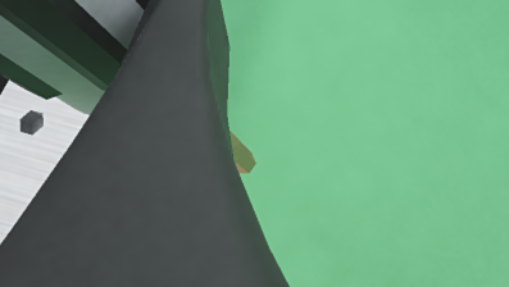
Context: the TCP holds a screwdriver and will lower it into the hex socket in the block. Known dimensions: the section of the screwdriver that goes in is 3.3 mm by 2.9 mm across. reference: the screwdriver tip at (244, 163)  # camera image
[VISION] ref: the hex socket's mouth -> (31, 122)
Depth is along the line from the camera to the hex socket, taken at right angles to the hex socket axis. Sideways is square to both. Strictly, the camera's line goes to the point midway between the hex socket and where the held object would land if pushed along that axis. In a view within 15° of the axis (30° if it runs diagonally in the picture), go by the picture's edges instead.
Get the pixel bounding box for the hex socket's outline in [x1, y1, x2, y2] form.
[19, 110, 43, 134]
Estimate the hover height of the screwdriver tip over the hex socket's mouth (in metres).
0.0038
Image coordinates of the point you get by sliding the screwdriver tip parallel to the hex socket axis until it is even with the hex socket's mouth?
(250, 168)
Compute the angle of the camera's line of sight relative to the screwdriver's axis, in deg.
15
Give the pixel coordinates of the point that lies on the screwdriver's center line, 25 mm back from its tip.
(201, 123)
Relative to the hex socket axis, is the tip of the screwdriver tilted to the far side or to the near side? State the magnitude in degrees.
1° to the far side
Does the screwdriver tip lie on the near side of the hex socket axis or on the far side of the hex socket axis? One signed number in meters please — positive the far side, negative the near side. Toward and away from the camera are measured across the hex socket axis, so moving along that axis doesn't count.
-0.0315
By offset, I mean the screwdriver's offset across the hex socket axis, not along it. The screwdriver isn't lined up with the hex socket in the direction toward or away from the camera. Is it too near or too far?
Too near
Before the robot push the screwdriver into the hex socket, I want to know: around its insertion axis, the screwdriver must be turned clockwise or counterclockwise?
Clockwise
